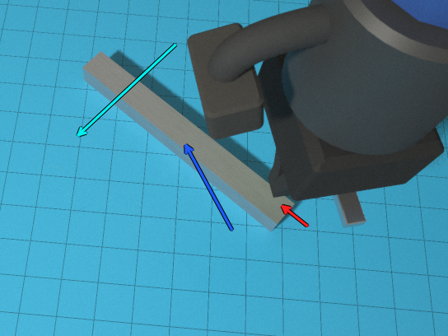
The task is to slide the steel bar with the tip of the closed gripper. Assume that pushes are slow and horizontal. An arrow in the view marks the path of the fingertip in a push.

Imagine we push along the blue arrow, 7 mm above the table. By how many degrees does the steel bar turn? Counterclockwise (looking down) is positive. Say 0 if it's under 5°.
14
